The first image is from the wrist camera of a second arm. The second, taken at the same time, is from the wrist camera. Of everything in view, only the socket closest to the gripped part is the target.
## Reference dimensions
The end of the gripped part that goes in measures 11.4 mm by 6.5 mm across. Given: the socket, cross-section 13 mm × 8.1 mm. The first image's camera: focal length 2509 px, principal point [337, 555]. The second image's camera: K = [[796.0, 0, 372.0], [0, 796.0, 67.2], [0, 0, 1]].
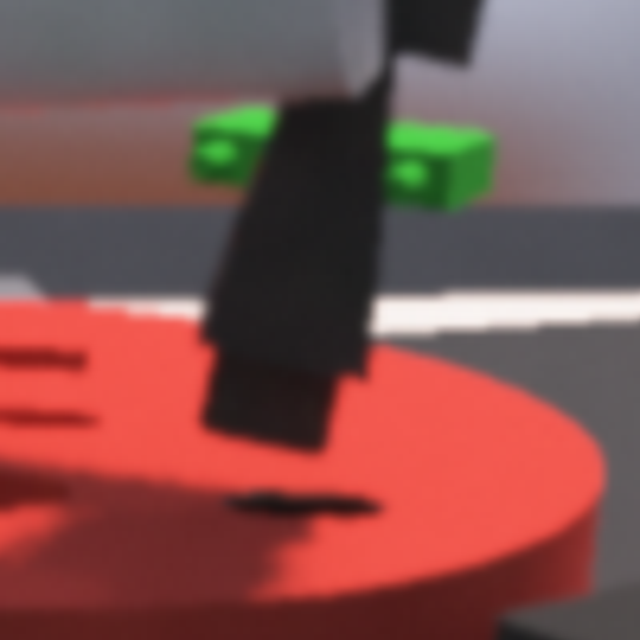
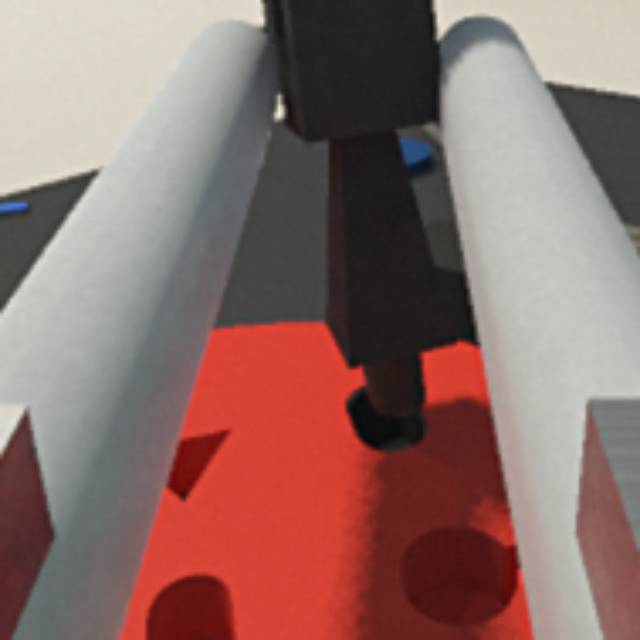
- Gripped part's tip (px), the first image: [261, 440]
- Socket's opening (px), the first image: [305, 503]
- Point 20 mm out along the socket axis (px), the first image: [320, 271]
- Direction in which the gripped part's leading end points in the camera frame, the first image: [-0.22, 0.95, 0.23]
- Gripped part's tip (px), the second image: [395, 395]
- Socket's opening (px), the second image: [385, 414]
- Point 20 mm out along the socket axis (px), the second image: [378, 272]
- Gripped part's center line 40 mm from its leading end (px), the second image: [354, 73]
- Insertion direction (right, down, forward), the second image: [0.05, 0.98, 0.21]
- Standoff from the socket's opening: 5.4 mm
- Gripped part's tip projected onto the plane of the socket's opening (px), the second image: [397, 433]
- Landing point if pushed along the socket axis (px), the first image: [257, 502]
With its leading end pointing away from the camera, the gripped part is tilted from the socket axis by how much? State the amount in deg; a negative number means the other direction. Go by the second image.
-9
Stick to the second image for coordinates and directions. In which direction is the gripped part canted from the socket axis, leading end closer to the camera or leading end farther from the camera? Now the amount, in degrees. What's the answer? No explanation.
Closer, 9°
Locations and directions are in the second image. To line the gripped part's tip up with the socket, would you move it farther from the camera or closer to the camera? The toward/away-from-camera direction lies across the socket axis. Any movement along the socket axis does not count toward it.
Farther
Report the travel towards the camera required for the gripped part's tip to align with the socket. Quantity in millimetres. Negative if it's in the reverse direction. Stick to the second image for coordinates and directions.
-3.9
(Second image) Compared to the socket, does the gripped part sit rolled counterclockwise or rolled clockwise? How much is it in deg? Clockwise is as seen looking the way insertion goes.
Clockwise, 1°
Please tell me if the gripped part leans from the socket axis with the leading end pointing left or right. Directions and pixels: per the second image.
Right
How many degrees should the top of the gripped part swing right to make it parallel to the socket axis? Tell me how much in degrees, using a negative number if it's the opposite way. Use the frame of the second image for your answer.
4
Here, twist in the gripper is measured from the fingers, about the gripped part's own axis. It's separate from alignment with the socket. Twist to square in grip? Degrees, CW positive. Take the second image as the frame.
+14°
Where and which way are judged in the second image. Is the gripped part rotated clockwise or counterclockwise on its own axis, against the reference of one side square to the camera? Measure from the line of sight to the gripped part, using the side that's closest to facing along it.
Counterclockwise
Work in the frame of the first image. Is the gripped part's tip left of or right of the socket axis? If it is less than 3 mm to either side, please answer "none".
Left
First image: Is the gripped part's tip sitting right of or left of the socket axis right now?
Left
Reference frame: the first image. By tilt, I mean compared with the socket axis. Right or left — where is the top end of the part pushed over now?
It is pushed over to the right.
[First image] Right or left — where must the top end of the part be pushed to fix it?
It must be pushed to the left.
